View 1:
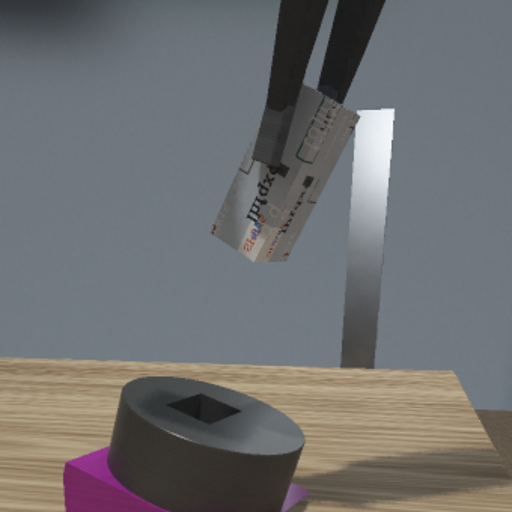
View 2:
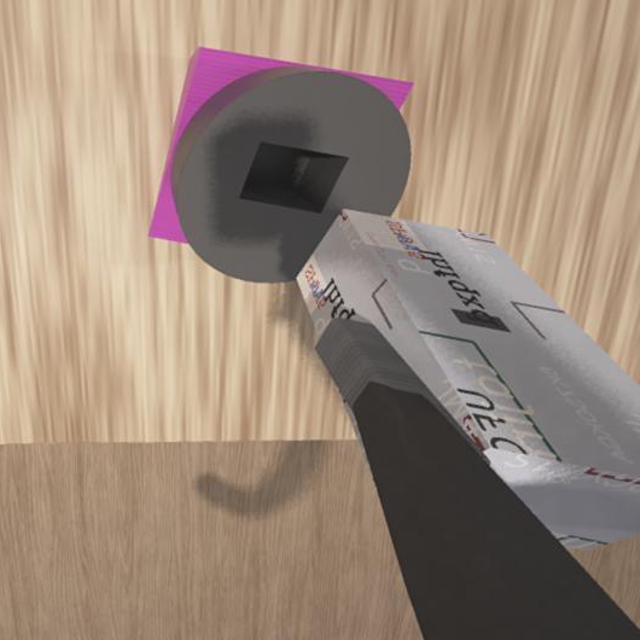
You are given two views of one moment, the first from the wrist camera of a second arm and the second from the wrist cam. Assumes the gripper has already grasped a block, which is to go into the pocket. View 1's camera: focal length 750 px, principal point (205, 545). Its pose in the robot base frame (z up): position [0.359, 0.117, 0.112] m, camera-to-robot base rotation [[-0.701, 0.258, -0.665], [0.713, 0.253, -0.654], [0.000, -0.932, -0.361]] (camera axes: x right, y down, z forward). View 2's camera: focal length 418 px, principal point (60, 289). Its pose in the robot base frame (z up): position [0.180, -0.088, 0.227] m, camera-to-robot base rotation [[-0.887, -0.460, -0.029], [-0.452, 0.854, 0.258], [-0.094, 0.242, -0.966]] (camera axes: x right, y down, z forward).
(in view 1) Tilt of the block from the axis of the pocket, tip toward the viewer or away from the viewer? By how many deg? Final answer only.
5° away
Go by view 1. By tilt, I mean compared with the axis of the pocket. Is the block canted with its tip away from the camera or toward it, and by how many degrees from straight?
Tip away from the camera, 5°
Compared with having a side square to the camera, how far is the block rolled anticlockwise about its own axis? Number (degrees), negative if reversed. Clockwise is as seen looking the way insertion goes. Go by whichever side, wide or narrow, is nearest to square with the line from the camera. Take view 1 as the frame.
-22
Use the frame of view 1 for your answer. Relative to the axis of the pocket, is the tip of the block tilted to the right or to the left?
left
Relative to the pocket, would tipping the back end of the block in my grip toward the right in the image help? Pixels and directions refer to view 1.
No
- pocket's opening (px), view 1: (204, 408)
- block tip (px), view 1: (249, 247)
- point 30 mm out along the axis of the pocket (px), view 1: (222, 344)
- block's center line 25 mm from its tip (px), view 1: (278, 188)
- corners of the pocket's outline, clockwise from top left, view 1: (165, 404), (201, 393), (242, 411), (209, 424)
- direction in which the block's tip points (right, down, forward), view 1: [-0.43, 0.74, 0.52]
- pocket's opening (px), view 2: (291, 178)
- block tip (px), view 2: (384, 257)
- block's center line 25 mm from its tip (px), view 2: (431, 330)
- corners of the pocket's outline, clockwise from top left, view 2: (260, 141), (349, 157), (320, 213), (238, 198)
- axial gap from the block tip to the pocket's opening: 71.4 mm
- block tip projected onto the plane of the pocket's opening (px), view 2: (291, 178)
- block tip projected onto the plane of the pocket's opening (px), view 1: (204, 408)
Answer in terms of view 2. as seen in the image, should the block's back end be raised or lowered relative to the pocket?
it should be raised.
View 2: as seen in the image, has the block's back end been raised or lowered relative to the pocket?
it's been lowered.
